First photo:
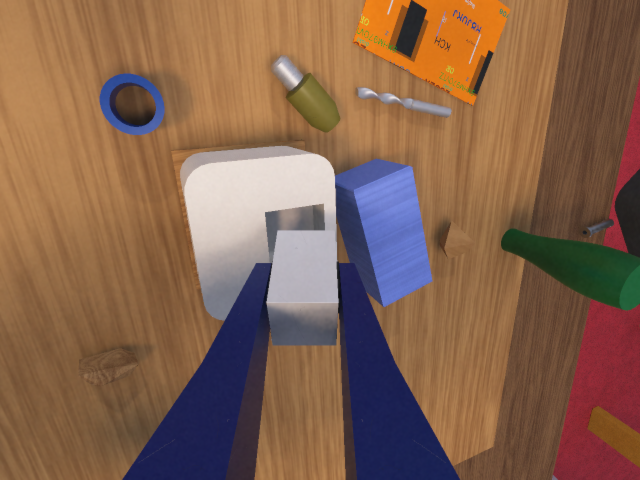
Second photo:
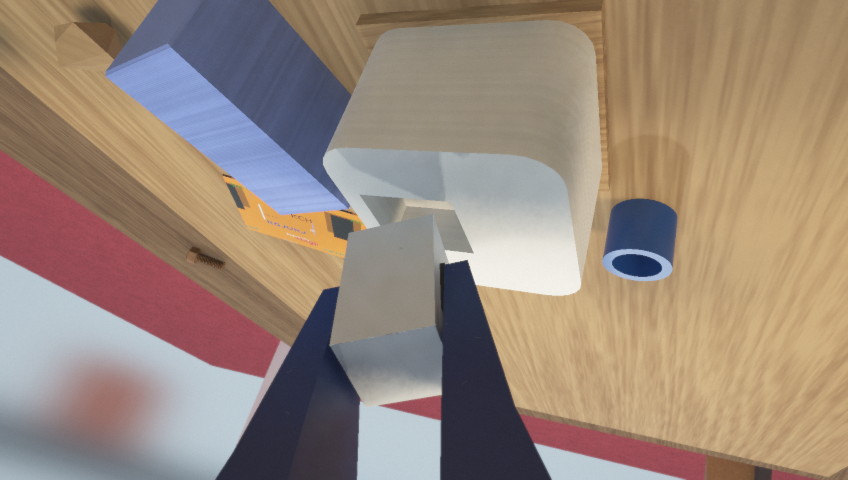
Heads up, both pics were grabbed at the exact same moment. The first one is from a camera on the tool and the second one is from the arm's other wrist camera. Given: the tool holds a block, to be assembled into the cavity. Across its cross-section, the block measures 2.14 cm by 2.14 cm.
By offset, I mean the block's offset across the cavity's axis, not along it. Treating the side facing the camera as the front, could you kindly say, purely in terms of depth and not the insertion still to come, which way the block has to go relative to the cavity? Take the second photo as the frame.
Toward the back
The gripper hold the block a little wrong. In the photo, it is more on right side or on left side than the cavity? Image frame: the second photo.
Left side
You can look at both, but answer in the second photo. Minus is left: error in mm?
-1.3 mm
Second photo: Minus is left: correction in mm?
1.3 mm
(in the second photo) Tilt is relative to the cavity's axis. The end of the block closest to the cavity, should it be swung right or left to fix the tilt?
It should be swung right.
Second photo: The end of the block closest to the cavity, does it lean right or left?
It leans left.
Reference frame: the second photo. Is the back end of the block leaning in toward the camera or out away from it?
toward
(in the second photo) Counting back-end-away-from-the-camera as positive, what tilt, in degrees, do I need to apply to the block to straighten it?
27 degrees
